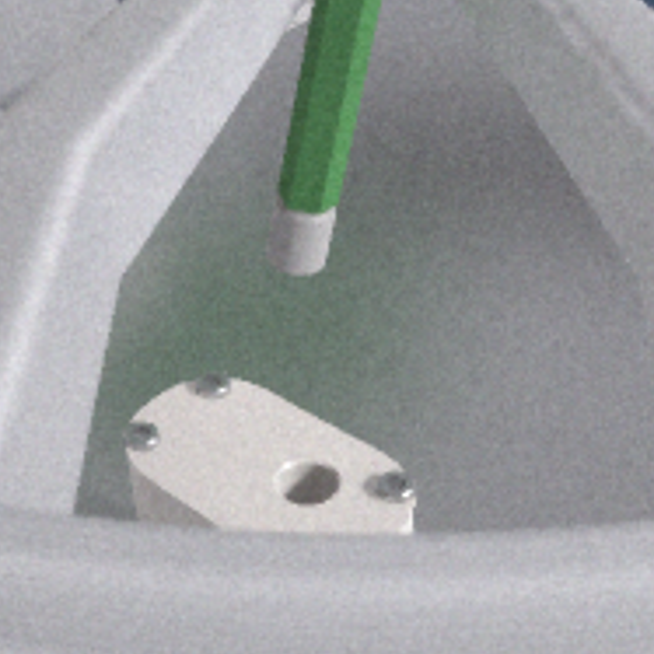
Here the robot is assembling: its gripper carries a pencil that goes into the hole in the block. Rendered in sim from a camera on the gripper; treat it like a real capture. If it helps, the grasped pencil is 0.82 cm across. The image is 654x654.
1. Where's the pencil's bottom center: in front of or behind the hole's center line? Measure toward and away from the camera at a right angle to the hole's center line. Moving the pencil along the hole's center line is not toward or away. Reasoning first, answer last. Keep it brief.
Bottom at (294, 262), hole at (307, 481)
Gap along the axis ≈ 41.2 mm
Pushed straight in, it lands at (299, 458)
Its miss has a component of 23.4 px away from the viewer
Scale that way ≈ 4.57 px/mm
Offset = 23.4 / 4.57 = 5.1 mm
Answer: Behind
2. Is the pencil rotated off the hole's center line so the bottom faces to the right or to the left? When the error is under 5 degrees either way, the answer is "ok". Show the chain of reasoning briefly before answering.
Bottom at (294, 262)
30 mm back along its center line: (332, 75)
If it were straight, that would be at (290, 75)
The difference has a component of 42.0 px to the right
At about 7.99 px/mm, that's 42.0 / 7.99 = 5.3 mm
Its tail end leans asin(5.3 / 30) = 10° that way, so its bottom points to the left
Answer: Left
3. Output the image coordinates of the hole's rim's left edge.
(277, 482)
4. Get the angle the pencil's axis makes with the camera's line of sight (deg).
54 degrees
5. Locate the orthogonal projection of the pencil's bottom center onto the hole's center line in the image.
(303, 285)
